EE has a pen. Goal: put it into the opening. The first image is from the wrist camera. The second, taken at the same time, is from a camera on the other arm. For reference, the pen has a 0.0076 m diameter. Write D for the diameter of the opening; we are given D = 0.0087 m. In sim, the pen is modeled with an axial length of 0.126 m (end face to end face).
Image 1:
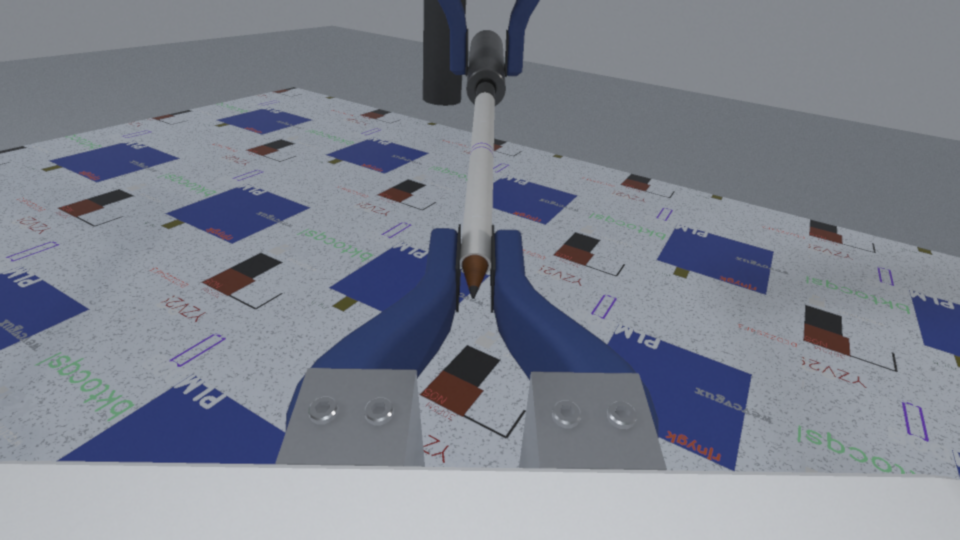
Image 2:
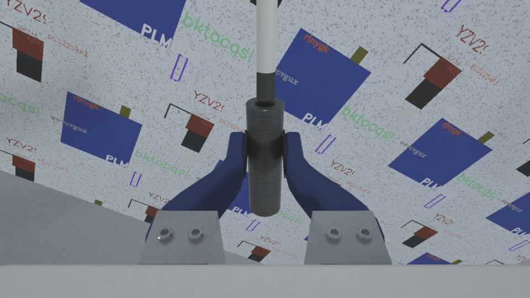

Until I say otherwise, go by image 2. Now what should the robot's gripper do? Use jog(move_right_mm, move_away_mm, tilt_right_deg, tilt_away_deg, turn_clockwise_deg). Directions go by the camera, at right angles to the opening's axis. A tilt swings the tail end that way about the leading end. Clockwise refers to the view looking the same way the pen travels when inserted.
jog(-0.1, 0.0, -1, 0, 0)
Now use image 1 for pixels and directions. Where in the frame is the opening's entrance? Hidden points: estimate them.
x=485, y=89
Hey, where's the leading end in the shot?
x=485, y=90
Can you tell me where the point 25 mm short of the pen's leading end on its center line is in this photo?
x=484, y=115
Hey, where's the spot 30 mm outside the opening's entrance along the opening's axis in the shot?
x=485, y=119
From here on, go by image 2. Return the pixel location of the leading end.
x=265, y=100
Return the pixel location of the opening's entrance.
x=264, y=102
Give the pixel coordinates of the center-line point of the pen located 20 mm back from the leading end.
x=266, y=51
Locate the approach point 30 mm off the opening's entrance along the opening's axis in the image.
x=264, y=26
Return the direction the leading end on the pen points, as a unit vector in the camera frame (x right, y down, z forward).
[-0.02, 0.86, 0.51]
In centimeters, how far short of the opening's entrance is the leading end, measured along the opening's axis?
0.1 cm
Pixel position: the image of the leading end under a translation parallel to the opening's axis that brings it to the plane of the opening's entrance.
x=265, y=102
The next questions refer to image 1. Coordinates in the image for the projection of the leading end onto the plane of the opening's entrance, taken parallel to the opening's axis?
x=485, y=89
